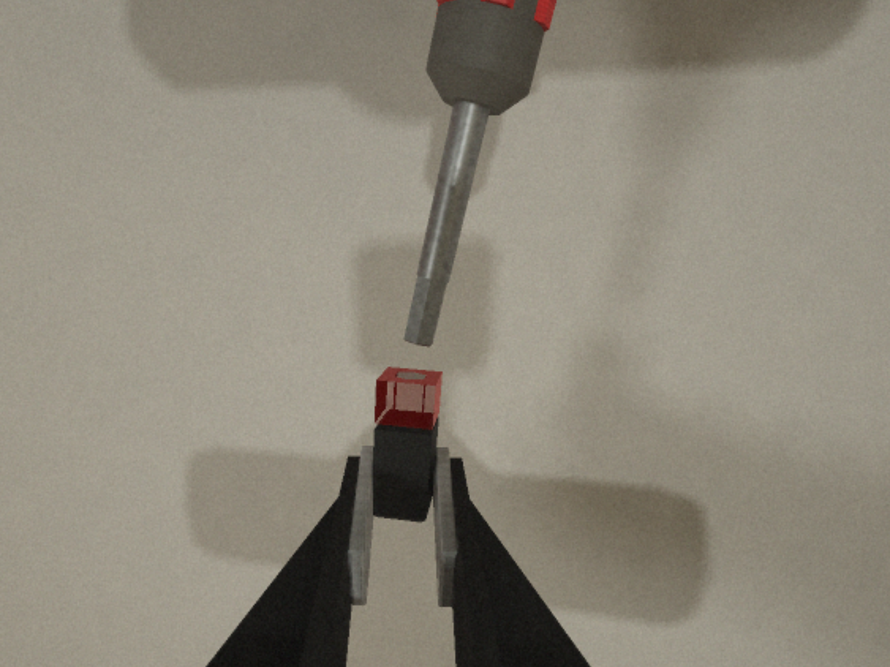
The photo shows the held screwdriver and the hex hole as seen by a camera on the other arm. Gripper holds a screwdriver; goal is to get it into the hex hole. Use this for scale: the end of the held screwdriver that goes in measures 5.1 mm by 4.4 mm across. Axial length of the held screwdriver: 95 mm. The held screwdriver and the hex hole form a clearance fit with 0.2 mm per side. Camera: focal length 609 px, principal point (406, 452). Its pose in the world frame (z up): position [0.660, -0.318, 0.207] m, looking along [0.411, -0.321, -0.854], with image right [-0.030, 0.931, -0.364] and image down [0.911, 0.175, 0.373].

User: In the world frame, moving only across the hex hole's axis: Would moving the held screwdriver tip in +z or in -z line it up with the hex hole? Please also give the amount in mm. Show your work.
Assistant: Move right ≈ -0.9 mm, along [0.02, 0.94, -0.34]
Move away from the camera ≈ 0.9 mm, along [0.07, -0.34, -0.94]
z: -0.9 × -0.34 + 0.9 × -0.94 = -0.5 mm
Answer: -z, 0.5 mm
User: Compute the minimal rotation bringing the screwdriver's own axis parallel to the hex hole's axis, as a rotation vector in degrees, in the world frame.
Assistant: [-1, 3, 9]
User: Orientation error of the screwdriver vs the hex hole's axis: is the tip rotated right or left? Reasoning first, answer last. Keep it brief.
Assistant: Tip at (418, 342)
30 mm back along its center line: (465, 134)
If it were straight, that would be at (431, 129)
The difference has a component of 34.2 px right
At about 7.12 px/mm, that's 34.2 / 7.12 = 4.8 mm
Its rear end leans asin(4.8 / 30) = 9° that way, so its tip points left
Answer: Left
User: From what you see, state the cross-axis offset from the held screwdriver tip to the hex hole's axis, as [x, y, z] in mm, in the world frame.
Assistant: [0.0, -1.1, -0.5]
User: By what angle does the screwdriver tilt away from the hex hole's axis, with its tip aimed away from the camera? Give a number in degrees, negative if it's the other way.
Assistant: 0
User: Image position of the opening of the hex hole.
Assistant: (410, 375)
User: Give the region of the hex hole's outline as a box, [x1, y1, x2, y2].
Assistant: [394, 372, 426, 379]
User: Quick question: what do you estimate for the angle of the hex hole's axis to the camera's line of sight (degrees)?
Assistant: 77 degrees
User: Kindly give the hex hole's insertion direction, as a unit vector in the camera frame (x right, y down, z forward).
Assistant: [-0.06, 0.94, 0.35]
